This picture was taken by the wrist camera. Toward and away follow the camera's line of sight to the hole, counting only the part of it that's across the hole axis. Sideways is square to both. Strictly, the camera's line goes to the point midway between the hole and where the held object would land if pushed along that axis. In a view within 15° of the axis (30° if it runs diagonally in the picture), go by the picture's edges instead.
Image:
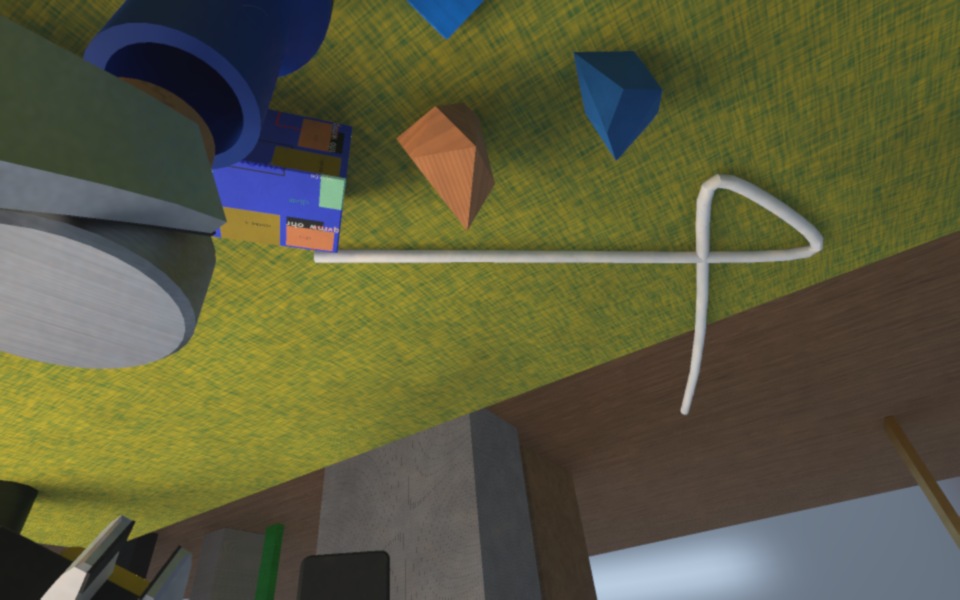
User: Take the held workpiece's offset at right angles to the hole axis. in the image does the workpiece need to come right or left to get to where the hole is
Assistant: right
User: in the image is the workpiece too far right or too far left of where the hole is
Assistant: too far left
